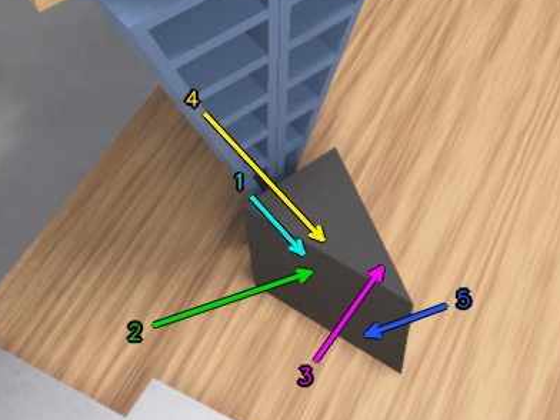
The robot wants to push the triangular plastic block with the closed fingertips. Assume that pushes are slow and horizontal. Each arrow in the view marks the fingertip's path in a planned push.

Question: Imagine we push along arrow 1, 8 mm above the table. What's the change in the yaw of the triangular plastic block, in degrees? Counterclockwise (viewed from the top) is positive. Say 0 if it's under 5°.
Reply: 0
